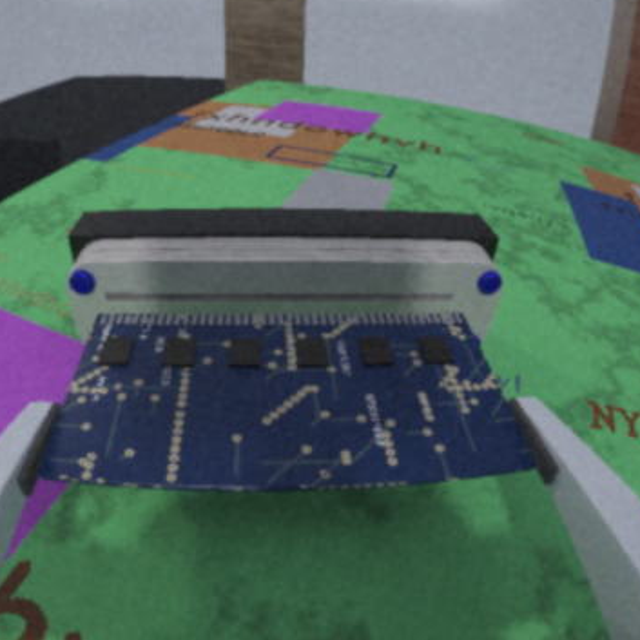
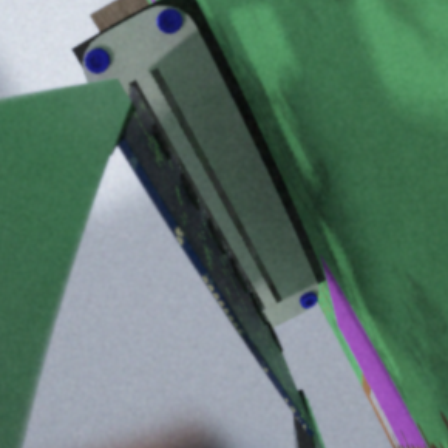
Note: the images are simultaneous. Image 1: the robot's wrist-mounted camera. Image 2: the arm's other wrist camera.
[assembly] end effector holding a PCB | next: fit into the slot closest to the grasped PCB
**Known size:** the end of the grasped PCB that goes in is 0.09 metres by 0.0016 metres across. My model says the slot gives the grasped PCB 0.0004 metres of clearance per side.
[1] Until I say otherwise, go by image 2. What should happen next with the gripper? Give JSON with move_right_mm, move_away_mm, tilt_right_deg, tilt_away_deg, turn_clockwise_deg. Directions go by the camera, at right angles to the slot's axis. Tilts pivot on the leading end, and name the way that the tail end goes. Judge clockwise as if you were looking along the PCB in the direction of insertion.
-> {"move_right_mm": 0.1, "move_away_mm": 0.0, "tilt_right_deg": 0, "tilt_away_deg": 0, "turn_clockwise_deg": 0}
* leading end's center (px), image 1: (284, 316)
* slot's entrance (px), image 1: (282, 297)
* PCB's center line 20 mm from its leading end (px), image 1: (289, 376)
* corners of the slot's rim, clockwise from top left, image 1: (110, 293), (448, 293), (446, 300), (111, 300)
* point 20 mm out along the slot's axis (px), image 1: (286, 351)
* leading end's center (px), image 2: (211, 226)
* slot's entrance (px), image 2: (207, 214)
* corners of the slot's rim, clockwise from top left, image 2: (131, 88), (138, 84), (264, 306), (258, 309)
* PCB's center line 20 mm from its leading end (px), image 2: (224, 265)
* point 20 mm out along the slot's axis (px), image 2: (219, 248)
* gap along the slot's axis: 8.0 mm
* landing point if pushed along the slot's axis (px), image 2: (207, 214)
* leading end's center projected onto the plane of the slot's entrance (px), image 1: (282, 296)
